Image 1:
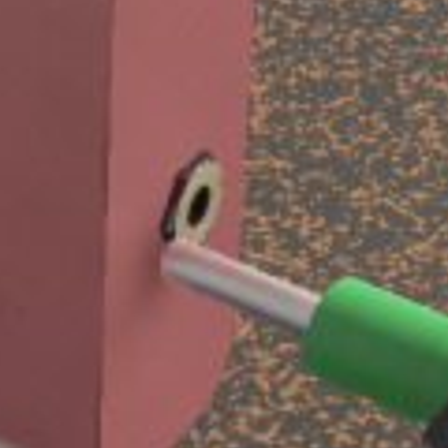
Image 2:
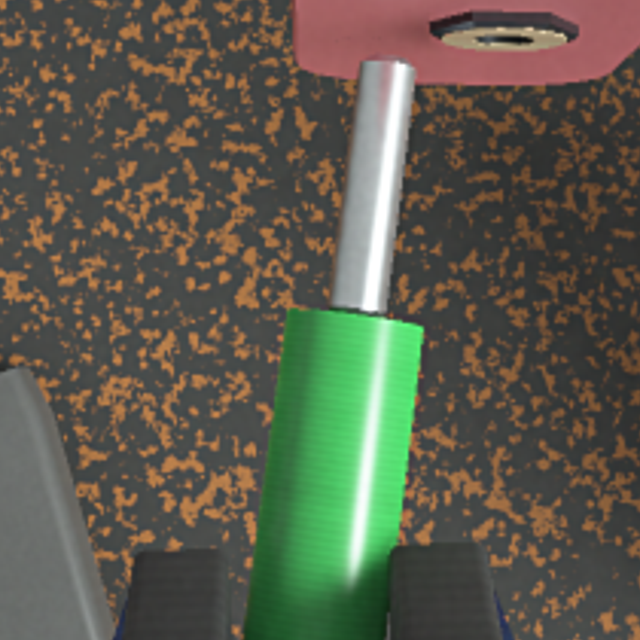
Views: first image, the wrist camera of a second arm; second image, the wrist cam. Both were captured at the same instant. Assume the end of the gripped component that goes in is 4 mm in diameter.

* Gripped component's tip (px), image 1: [167, 257]
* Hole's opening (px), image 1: [198, 206]
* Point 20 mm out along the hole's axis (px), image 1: [391, 276]
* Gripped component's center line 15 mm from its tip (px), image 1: [304, 315]
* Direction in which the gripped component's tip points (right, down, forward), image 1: [-0.79, -0.32, 0.52]
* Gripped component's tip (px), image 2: [388, 58]
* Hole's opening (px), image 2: [503, 39]
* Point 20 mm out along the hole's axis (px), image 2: [502, 333]
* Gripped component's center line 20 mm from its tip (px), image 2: [351, 349]
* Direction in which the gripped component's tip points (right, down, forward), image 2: [0.14, -0.96, 0.25]
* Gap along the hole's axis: 1.5 mm
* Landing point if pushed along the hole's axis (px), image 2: [389, 37]
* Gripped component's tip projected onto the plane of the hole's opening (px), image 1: [153, 251]
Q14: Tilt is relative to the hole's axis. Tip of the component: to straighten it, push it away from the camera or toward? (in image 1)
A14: Toward
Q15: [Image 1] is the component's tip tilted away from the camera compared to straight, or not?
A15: yes
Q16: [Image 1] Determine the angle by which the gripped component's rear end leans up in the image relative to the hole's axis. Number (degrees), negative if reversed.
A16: -2
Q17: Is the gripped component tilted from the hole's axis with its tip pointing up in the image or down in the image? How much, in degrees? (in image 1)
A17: 2° up
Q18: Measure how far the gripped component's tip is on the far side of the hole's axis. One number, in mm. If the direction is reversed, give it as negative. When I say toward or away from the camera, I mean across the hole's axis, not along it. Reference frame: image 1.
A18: -6.0
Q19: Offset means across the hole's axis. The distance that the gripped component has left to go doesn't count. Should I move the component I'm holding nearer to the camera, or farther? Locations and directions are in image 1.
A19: I should move it farther.
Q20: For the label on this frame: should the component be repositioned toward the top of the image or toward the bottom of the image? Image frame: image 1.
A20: Top
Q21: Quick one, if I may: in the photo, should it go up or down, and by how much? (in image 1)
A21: Up, 5.3 mm
